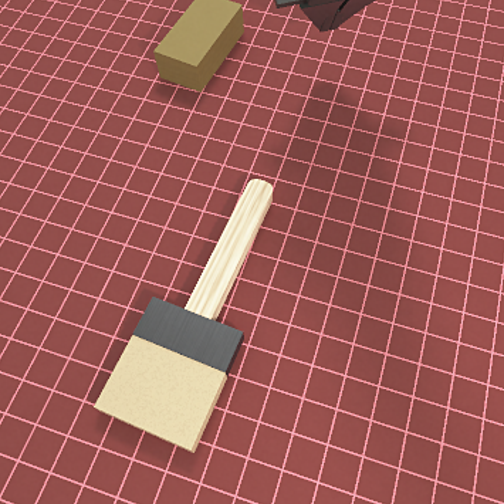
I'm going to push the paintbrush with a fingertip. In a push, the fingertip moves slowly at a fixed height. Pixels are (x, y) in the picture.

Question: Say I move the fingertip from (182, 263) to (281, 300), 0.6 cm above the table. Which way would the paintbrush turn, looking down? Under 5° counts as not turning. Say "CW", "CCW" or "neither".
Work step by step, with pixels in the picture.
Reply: In the picture, it goes mostly right.
The center of mass is at (195, 325).
The push's line passes above the center of mass.
Pushing right, above the center of mass, turns it clockwise.
Answer: CW
